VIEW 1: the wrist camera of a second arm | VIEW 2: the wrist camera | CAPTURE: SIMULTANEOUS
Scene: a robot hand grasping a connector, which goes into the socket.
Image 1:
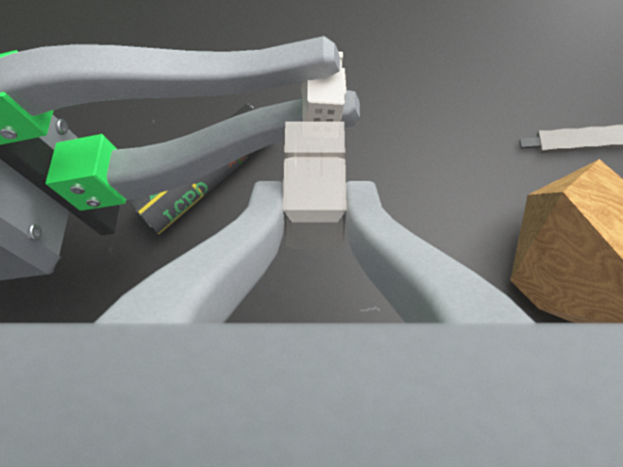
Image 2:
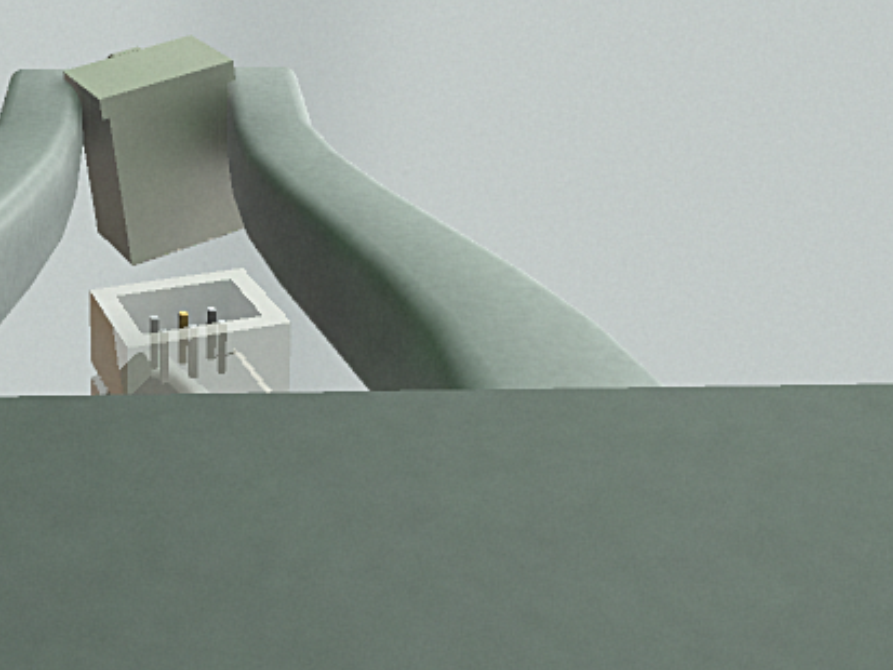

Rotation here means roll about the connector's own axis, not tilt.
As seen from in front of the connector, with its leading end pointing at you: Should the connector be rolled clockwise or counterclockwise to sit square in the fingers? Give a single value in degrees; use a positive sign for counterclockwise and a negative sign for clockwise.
24.4

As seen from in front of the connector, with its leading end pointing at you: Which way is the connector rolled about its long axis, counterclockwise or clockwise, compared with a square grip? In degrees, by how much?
24.4° clockwise
